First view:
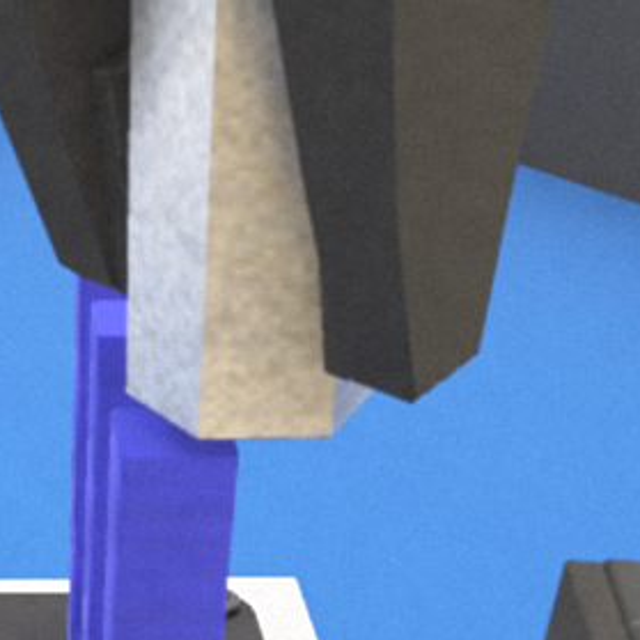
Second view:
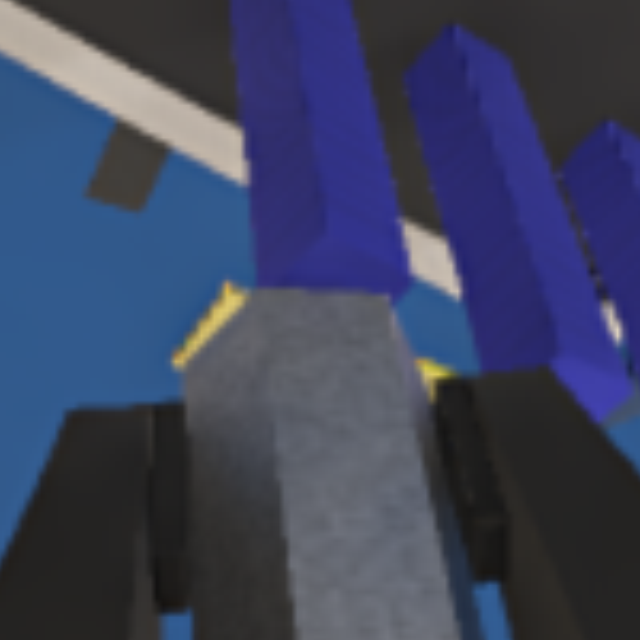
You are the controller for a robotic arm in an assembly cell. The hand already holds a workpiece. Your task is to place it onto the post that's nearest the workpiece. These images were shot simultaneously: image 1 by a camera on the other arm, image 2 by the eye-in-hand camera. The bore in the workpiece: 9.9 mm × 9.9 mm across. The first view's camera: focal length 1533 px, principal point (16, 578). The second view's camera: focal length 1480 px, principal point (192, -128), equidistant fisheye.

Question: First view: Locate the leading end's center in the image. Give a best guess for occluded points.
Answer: (250, 393)
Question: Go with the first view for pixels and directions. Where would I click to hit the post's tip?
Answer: (173, 431)
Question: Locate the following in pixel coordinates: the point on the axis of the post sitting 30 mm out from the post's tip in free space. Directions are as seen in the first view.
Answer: (196, 49)
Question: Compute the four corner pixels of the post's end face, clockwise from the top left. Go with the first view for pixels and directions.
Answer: (110, 408), (223, 407), (240, 456), (120, 457)
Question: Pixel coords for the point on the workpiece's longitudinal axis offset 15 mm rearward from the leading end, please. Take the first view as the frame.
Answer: (261, 212)
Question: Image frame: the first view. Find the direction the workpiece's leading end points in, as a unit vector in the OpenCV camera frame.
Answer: [0.02, 0.86, 0.51]
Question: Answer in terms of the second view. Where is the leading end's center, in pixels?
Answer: (304, 369)
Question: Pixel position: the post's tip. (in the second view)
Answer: (336, 293)
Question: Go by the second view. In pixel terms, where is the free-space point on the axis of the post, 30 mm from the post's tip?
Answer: (381, 583)
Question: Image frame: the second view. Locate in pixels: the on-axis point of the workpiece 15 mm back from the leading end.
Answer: (323, 502)
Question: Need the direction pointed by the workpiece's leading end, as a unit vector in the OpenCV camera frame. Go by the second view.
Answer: [-0.03, -0.39, 0.92]
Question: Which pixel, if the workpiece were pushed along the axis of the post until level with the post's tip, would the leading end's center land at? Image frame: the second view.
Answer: (301, 346)
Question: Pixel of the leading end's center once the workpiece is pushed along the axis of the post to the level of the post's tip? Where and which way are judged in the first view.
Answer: (248, 425)
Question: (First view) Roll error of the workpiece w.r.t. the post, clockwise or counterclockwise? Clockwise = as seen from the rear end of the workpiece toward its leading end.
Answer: Clockwise
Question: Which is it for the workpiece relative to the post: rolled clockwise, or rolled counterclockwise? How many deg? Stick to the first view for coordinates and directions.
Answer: 32 degrees clockwise
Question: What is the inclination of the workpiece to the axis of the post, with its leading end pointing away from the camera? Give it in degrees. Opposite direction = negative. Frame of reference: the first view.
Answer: 1
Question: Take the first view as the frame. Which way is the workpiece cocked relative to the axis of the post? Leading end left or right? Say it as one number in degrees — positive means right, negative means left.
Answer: 1
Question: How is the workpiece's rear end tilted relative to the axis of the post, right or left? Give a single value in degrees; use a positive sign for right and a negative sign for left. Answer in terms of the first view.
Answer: -1
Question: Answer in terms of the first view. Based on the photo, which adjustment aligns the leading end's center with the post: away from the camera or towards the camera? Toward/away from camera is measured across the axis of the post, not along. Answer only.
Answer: Towards
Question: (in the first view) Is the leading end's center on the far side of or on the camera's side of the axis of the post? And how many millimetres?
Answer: 2.2 mm to the far side
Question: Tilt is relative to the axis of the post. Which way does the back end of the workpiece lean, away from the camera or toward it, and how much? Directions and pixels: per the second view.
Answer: Toward the camera, 2 degrees.
